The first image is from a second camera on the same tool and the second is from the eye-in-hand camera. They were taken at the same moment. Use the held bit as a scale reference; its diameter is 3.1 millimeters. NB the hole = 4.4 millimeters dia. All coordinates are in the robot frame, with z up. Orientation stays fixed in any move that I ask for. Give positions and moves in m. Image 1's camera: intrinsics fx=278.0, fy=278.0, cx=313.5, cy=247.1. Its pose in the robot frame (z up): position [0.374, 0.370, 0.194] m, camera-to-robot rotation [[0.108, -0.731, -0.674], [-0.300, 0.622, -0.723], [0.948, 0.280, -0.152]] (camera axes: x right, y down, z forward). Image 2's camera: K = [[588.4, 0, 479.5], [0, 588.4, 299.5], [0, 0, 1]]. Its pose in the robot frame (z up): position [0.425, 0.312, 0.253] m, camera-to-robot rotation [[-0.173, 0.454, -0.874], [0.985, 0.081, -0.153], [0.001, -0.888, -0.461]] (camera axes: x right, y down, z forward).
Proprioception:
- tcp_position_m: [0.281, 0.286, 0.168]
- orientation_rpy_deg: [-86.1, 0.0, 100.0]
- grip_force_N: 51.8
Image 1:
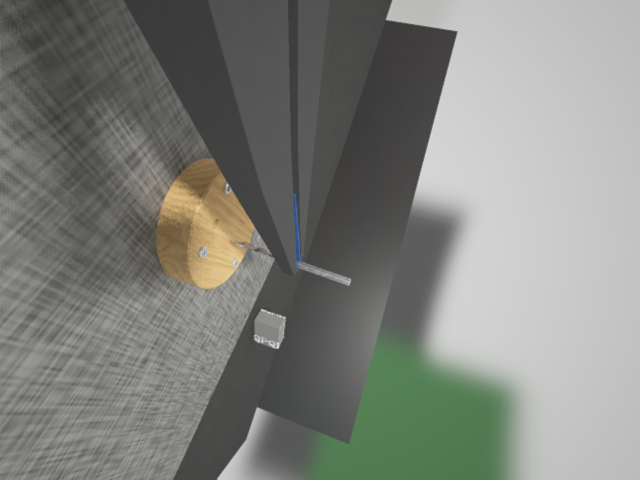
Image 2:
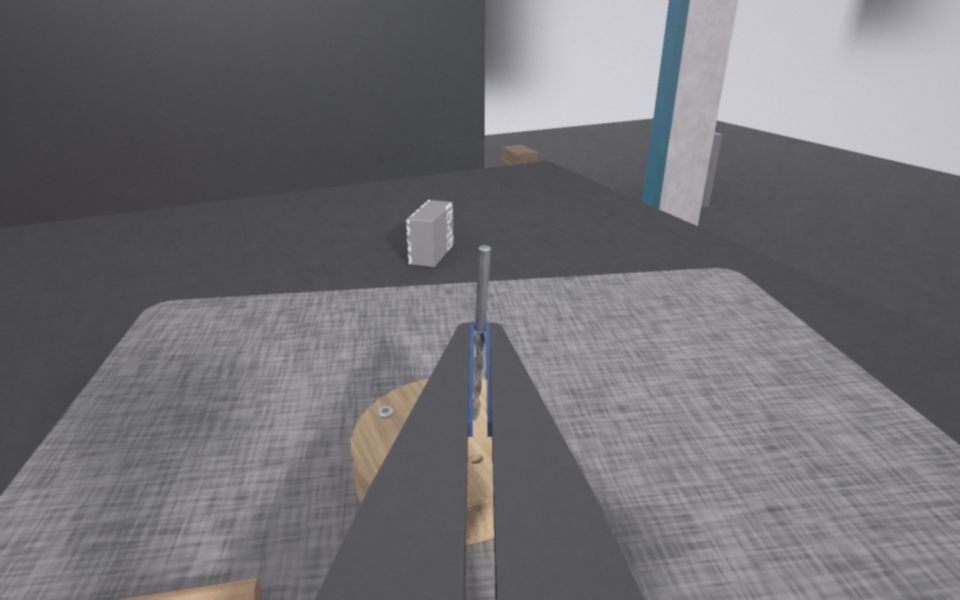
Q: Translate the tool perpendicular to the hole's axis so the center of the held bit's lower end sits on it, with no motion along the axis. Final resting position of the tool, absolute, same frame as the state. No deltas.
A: [0.290, 0.288, 0.168]

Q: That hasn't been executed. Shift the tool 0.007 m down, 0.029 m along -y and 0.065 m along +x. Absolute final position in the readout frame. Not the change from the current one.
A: [0.346, 0.257, 0.161]
